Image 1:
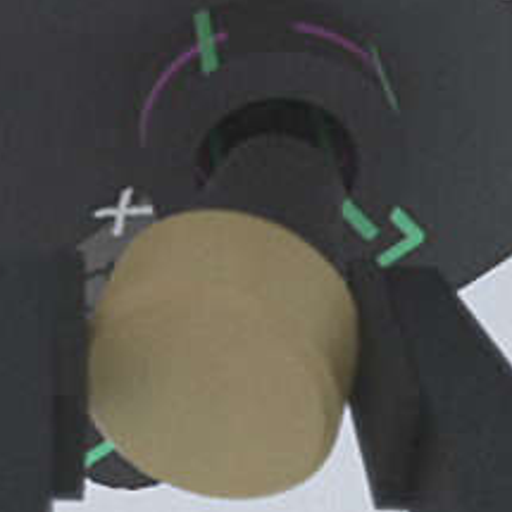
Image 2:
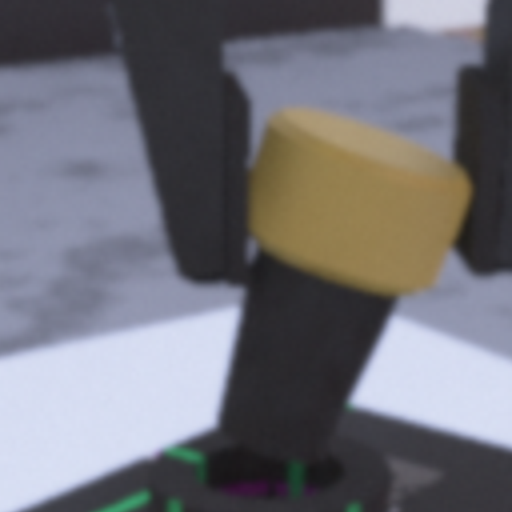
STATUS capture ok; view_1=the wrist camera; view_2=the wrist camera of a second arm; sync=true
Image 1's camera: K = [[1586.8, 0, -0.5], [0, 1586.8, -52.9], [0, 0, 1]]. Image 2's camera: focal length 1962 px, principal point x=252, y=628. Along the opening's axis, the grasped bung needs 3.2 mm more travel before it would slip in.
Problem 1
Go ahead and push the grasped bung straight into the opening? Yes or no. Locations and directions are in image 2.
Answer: No. Swing the grasped bung's back end 18 degrees left and 2 degrees closer to the camera, pivoting on its leading end. Then slide it straight in.
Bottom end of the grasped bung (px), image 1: x=281, y=188
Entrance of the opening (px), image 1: x=276, y=168
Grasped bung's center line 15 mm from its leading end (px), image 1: x=243, y=290
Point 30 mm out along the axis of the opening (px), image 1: x=330, y=407
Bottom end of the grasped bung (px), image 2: x=269, y=437
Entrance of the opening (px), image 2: x=269, y=469
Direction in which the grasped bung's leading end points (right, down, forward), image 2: [-0.32, 0.86, 0.39]
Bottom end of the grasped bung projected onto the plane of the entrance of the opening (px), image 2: x=269, y=469
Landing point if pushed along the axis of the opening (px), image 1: x=276, y=168

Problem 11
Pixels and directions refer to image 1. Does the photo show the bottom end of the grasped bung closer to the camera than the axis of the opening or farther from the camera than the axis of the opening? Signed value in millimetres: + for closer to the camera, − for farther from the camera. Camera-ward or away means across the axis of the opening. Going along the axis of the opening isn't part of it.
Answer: 0.0
